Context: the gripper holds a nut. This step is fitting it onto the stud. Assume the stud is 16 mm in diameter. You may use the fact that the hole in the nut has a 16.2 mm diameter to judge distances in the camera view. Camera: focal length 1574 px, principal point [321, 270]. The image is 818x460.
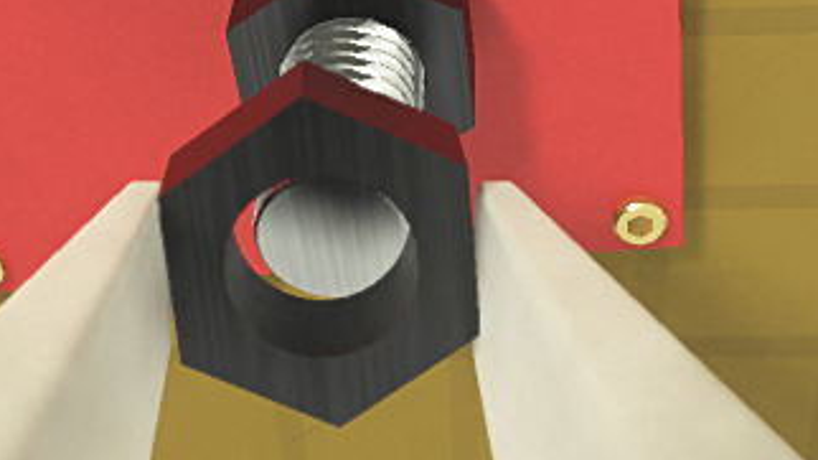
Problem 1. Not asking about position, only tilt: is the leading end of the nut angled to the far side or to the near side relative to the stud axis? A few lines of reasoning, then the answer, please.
If it were straight, the nut would be seen about 38° from end-on
It's seen about 18° from end-on
Its rear end leans 38 - 18 = 20° to the near side, so its leading end points to the far side
Final answer: far side
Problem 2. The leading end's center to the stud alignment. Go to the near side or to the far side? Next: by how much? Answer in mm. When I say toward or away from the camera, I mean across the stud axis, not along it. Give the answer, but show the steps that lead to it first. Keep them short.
Leading end at [321, 216], stud at [332, 239]
Gap along the axis ≈ 4.8 mm
Pushed straight on, it lands at [325, 185]
Its miss has a component of 53.0 px to the near side
Scale that way ≈ 8.33 px/mm
Offset = 53.0 / 8.33 = 6.4 mm
Final answer: far side, 6.4 mm
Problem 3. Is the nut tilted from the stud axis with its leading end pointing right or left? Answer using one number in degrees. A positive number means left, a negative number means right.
+3
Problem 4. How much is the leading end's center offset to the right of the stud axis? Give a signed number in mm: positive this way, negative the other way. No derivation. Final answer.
-1.3
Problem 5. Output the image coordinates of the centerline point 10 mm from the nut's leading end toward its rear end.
[321, 253]
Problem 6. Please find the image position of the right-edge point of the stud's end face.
[406, 249]
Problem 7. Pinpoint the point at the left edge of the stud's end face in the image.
[257, 230]
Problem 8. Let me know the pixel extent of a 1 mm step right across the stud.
10.4
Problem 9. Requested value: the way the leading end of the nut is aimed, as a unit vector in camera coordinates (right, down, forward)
[0.00, -0.35, 0.94]
